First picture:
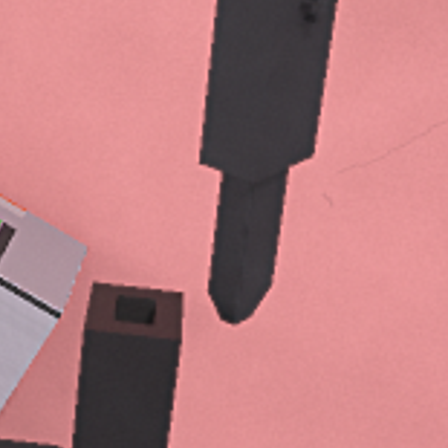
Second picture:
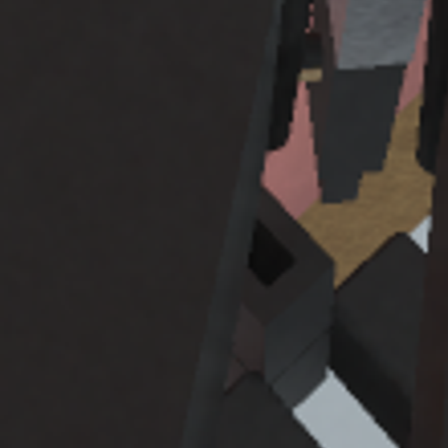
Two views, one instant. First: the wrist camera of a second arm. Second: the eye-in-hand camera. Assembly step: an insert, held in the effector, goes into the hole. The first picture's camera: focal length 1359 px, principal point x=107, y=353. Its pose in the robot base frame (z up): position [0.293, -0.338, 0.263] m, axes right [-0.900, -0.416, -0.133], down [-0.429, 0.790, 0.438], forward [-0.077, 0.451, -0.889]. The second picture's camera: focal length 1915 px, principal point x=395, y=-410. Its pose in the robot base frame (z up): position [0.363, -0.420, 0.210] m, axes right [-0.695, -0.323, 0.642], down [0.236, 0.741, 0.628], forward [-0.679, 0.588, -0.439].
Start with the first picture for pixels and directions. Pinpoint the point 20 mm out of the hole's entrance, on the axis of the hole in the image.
x=166, y=40
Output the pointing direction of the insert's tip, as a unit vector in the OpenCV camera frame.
[-0.07, 0.87, 0.48]
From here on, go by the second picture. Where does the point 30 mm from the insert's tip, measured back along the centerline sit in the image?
x=360, y=22
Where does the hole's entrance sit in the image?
x=260, y=250
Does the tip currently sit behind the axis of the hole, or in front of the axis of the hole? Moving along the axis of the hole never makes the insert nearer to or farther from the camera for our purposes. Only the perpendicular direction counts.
behind
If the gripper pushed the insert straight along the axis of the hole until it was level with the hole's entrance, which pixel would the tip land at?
x=333, y=184
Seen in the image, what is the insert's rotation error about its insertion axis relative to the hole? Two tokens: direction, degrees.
clockwise 35
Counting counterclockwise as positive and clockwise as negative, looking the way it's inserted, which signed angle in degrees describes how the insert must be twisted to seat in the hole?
35°
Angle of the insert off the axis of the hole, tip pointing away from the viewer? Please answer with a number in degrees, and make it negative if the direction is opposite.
4
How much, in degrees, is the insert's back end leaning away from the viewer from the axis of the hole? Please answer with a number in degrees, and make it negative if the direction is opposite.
-4
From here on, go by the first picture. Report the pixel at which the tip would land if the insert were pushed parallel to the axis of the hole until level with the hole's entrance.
x=235, y=320
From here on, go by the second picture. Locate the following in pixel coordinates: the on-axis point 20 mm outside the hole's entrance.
x=259, y=137
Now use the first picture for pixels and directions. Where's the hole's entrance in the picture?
x=135, y=309
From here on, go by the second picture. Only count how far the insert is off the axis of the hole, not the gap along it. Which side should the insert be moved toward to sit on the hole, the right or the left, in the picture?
left
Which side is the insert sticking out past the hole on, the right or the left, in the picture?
right
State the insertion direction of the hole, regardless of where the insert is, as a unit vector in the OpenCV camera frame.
[-0.05, 0.64, 0.77]
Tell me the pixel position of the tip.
x=333, y=182
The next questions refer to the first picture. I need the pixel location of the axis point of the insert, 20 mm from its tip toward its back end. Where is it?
x=271, y=53
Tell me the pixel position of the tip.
x=236, y=318
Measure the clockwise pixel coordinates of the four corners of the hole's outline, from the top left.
x=117, y=294, x=156, y=299, x=154, y=325, x=113, y=320
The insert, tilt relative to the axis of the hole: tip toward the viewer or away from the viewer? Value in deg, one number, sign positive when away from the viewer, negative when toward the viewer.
4
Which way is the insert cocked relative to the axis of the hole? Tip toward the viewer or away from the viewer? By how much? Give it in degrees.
away, 4°
